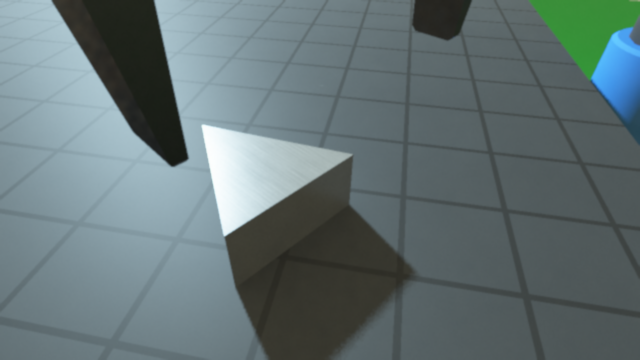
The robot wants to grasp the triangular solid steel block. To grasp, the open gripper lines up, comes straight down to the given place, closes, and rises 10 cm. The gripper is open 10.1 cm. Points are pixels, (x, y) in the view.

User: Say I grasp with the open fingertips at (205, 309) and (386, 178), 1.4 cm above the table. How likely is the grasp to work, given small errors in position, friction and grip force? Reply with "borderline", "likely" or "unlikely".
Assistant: unlikely
